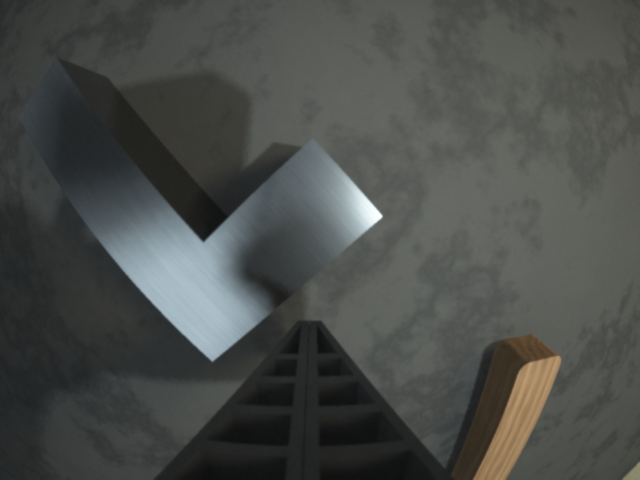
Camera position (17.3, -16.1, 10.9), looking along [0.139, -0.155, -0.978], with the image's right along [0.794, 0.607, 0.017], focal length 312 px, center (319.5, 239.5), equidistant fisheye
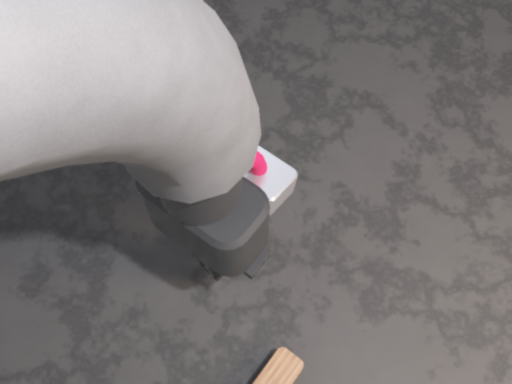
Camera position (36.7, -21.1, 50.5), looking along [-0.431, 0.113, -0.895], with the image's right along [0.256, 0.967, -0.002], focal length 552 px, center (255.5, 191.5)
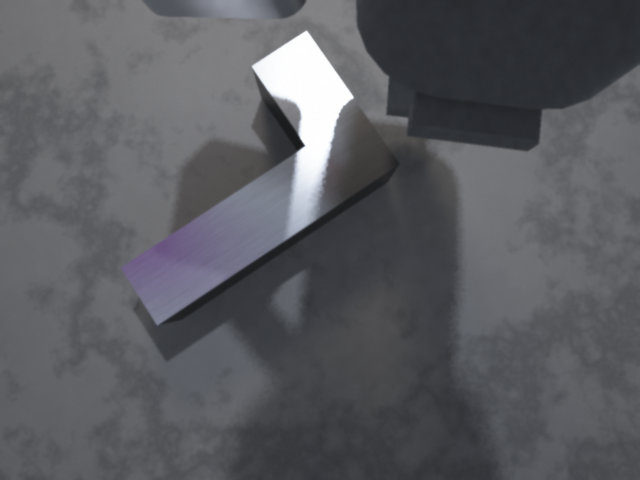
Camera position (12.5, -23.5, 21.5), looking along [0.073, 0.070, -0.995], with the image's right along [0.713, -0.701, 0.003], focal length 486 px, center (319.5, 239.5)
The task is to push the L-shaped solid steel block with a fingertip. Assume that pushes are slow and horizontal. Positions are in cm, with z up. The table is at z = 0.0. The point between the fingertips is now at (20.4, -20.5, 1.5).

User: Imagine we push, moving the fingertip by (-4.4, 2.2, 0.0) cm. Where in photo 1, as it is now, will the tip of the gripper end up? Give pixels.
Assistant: (237, 204)

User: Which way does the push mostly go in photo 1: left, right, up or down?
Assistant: up

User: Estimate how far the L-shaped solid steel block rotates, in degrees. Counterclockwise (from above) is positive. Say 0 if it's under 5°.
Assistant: 14

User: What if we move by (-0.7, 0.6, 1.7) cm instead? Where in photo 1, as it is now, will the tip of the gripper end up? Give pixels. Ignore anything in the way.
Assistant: (302, 339)
